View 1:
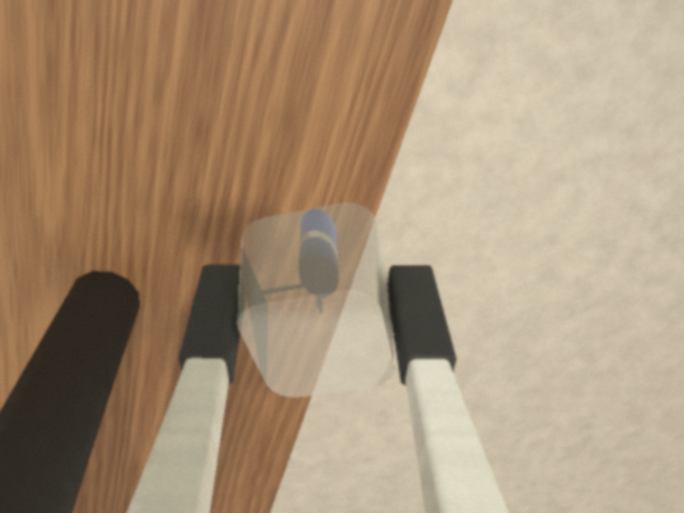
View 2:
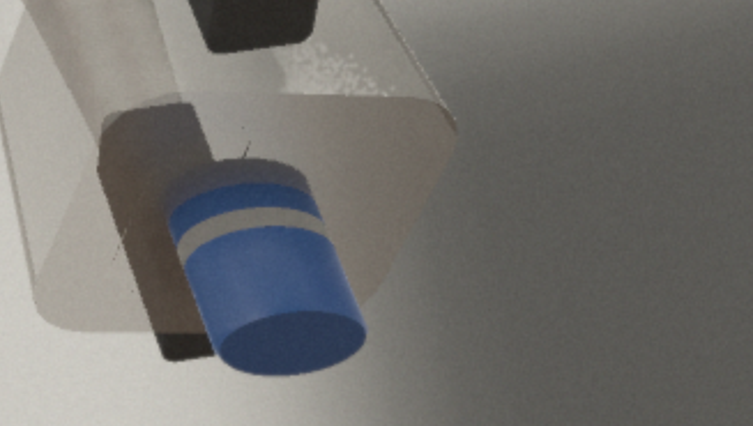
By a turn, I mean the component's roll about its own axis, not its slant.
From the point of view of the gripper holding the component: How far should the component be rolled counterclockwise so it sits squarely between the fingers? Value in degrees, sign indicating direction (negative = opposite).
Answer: -13
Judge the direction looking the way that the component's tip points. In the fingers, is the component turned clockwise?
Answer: no
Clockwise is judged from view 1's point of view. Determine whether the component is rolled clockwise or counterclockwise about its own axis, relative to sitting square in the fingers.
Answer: counterclockwise
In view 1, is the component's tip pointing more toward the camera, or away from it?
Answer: away
